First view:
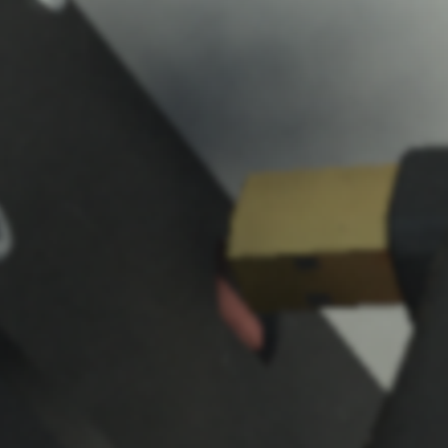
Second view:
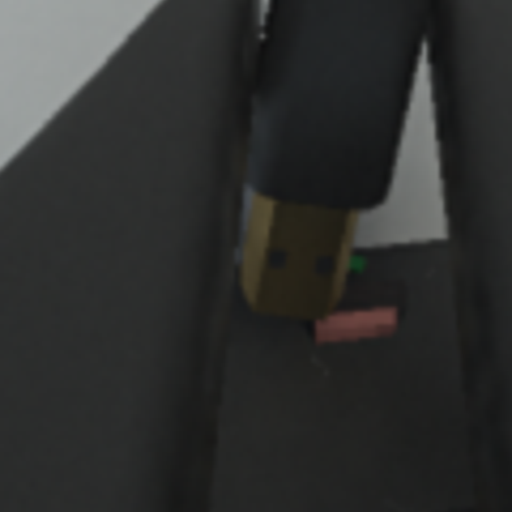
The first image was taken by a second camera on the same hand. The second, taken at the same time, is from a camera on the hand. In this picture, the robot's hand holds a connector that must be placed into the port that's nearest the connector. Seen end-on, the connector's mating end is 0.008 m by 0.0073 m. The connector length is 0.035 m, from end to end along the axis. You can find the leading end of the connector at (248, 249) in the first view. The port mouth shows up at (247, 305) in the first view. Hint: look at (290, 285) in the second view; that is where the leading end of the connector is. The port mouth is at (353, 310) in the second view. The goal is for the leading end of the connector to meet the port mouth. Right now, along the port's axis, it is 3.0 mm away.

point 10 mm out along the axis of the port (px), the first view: (364, 248)
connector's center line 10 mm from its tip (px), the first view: (381, 241)
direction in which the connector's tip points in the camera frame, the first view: [-0.97, 0.09, 0.22]
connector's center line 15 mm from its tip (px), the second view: (321, 132)
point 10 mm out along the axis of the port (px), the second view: (337, 194)
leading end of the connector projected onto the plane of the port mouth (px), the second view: (295, 319)
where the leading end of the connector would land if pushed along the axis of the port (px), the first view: (212, 266)
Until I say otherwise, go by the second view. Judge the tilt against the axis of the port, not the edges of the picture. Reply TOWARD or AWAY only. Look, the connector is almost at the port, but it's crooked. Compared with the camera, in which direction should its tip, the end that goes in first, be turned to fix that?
TOWARD
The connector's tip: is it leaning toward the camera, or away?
away
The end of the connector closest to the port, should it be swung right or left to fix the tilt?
It should be swung right.
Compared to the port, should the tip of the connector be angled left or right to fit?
Right.
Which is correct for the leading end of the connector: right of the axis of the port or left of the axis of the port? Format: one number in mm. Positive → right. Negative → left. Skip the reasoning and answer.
-4.6
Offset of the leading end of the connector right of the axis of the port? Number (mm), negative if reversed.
-4.6
